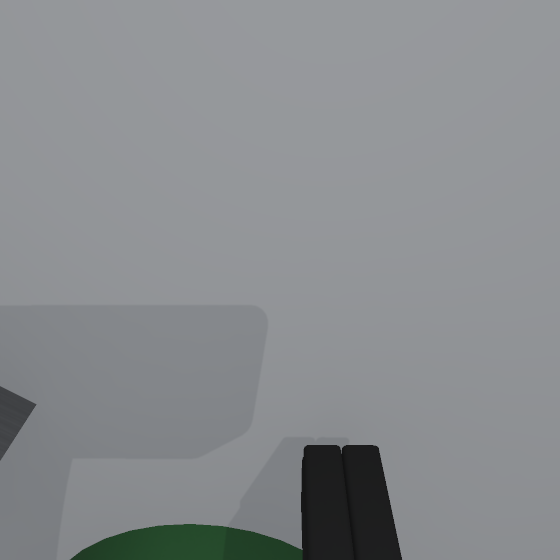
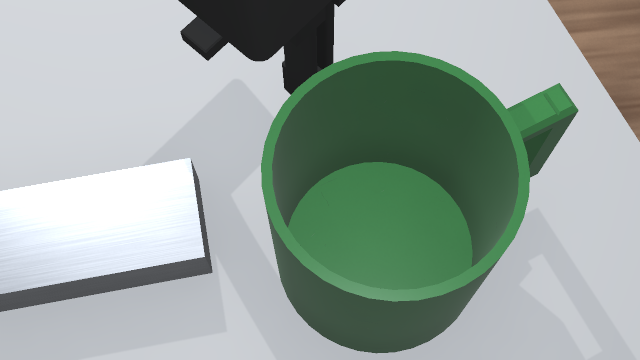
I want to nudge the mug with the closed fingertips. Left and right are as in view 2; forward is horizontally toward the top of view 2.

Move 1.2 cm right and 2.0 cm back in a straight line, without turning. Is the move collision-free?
No
